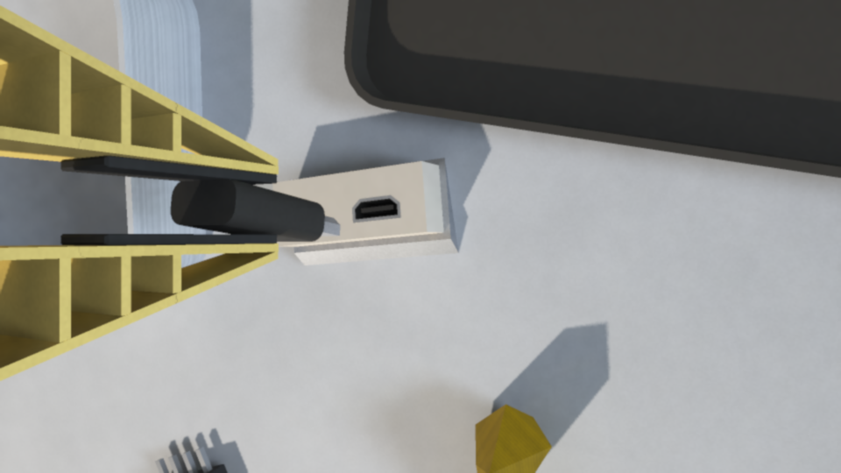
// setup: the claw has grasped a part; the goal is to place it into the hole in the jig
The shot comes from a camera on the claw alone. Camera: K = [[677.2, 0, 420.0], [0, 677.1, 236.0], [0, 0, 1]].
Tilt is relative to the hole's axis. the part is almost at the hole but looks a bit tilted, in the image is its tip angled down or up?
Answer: its tip is angled down.
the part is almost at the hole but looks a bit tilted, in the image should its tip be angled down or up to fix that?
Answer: its tip should be angled up.
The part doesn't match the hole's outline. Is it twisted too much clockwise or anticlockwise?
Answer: clockwise
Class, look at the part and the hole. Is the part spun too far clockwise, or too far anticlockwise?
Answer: clockwise
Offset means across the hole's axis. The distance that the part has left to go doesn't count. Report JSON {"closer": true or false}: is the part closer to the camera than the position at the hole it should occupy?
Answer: {"closer": true}
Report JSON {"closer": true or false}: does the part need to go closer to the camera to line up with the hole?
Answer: {"closer": false}
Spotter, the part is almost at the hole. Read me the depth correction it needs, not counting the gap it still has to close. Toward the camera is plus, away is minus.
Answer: -4 mm
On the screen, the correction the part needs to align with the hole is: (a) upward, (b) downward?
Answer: (a) upward
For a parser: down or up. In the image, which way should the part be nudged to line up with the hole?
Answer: up
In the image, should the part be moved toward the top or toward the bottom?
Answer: Top
